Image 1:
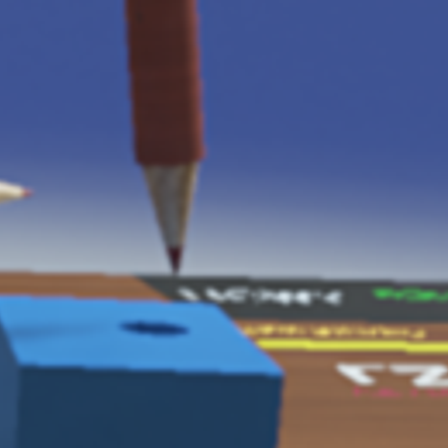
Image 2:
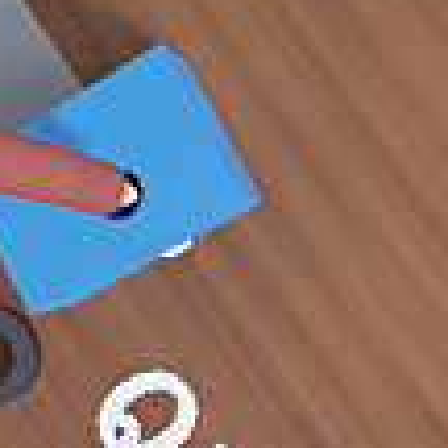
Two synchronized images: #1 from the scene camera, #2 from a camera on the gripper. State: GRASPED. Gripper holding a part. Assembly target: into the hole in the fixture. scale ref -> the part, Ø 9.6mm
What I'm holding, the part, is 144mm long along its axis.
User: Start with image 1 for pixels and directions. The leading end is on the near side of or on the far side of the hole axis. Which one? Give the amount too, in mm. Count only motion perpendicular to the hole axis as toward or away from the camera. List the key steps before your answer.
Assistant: Image 1: leading end at (175, 272), hole at (153, 328)
Image 2: leading end at (137, 197), hole at (117, 194)
Let g be the gap along the axis, d the offset away from image 1's camera, and s the offset to the right in image 1
s ≈ 2.5 mm
In image 1 it looks 8.0 mm out along the axis: 0.98 g + 0.18 d = 8.0
In image 2 it looks -3.7 mm out along the axis: 0.22 g - 0.87 d - 0.44 s = -3.7
Solving: g = 7.3 mm, d = 4.8 mm
=> far side, 4.8 mm
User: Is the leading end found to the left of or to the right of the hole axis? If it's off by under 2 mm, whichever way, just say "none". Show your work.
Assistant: Leading end at (175, 272), hole at (153, 328)
Gap along the axis ≈ 7.2 mm
Pushed straight in, it lands at (172, 323)
Its miss has a component of 18.3 px right
Scale that way ≈ 7.28 px/mm
Offset = 18.3 / 7.28 = 2.5 mm
=> right
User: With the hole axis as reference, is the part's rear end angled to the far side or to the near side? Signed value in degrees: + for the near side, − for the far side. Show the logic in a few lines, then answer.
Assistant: If it were straight, the part would be seen about 81° from end-on
It's seen about 73° from end-on
Its rear end leans 81 - 73 = 8° to the near side, so its leading end points to the far side
=> 8
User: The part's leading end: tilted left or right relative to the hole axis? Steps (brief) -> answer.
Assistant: Leading end at (175, 272)
30 mm back along its center line: (163, 57)
If it were straight, that would be at (192, 53)
The difference has a component of 28.8 px left
At about 7.48 px/mm, that's 28.8 / 7.48 = 3.9 mm
Its rear end leans asin(3.9 / 30) = 7° that way, so its leading end points right
=> right
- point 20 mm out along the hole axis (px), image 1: (164, 182)
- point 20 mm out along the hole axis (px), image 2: (92, 190)
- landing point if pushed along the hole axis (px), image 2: (144, 198)
